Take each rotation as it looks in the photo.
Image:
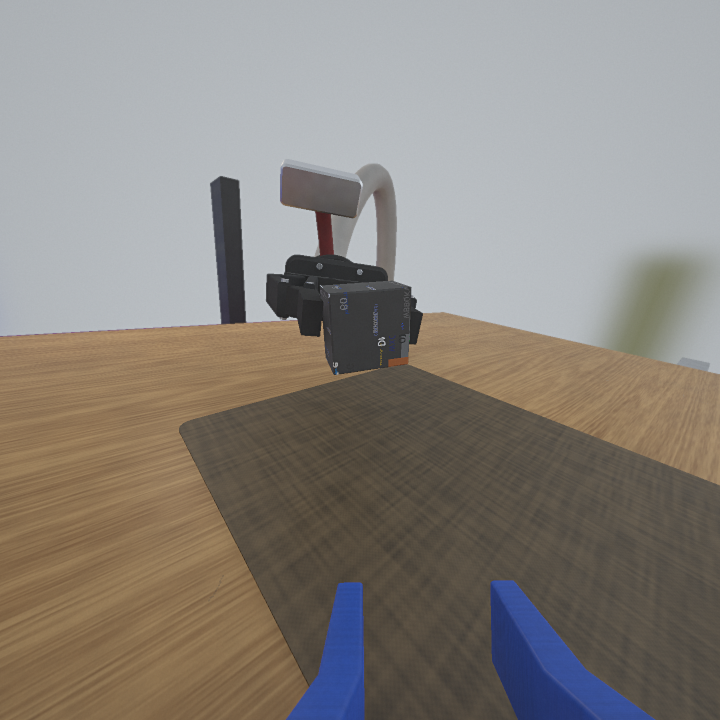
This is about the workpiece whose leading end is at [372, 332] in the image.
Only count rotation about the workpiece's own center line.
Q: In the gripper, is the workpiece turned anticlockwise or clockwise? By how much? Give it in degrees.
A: 10.3° anticlockwise
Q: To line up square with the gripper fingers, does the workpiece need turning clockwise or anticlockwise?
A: Clockwise
